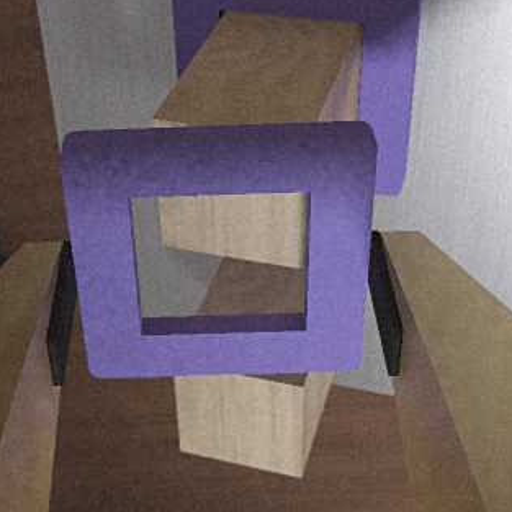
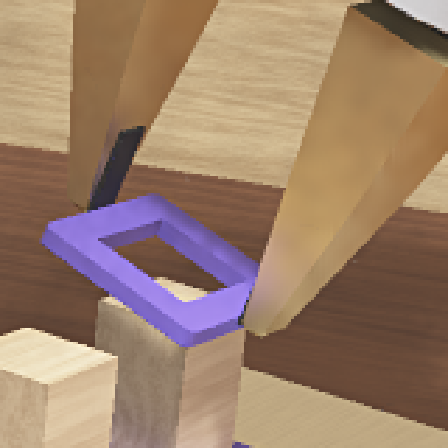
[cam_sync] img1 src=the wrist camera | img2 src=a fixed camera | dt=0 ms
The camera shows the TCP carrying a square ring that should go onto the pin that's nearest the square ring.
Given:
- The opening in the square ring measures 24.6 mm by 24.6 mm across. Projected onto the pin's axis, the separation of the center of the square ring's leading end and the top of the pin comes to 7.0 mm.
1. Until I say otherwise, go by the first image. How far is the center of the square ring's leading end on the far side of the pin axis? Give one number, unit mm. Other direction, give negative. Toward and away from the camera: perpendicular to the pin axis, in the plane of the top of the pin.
4.1

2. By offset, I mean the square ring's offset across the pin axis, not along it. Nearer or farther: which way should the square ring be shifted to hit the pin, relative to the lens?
Nearer

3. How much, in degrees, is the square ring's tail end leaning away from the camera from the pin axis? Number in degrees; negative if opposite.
-9

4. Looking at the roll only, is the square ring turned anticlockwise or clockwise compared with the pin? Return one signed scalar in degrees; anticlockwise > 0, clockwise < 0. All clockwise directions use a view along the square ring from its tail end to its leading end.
0

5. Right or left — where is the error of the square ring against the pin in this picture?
Right

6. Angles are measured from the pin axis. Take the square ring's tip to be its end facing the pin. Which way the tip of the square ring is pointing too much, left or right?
It points too much to the left.
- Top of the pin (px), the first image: [230, 195]
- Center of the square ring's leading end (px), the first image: [220, 250]
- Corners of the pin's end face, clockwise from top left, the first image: [151, 118], [308, 138], [305, 269], [162, 245]
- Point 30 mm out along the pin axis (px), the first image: [161, 328]
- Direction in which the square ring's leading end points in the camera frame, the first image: [0.01, -0.59, 0.80]
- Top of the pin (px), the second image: [174, 302]
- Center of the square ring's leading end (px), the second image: [166, 276]
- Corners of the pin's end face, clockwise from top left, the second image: [98, 300], [160, 277], [248, 304], [188, 328]
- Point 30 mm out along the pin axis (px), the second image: [187, 167]
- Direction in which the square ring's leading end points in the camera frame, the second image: [-0.37, 0.87, 0.33]
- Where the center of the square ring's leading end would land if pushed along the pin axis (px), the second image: [163, 307]
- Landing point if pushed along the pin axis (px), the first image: [234, 222]
